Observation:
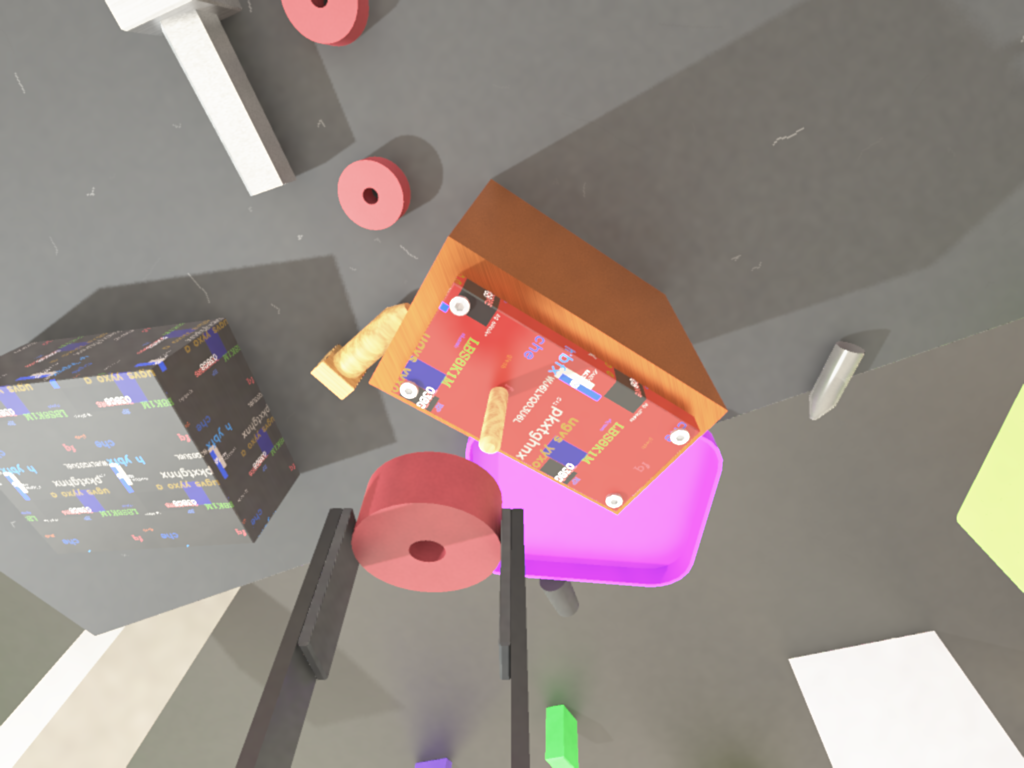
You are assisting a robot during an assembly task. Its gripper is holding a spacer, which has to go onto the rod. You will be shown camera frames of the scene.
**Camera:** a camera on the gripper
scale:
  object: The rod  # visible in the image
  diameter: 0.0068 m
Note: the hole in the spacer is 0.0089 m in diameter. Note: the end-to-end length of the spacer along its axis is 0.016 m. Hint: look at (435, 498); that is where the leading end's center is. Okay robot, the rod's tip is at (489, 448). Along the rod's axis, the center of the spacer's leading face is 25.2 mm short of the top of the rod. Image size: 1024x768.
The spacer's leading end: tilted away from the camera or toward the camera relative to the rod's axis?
toward

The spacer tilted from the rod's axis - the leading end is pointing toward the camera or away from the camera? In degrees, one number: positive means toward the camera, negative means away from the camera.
+5

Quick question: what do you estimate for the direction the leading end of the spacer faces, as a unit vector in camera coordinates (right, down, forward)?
[0.00, -0.60, 0.80]

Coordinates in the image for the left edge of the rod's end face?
(483, 446)

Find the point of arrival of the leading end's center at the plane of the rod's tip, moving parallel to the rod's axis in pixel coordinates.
(452, 441)

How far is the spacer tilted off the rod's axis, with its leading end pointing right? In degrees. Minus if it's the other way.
-6

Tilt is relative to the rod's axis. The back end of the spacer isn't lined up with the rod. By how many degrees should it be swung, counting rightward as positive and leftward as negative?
-6°

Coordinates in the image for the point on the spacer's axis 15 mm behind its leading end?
(427, 547)

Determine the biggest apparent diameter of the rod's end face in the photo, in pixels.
12 px

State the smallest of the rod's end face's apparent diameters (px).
9 px
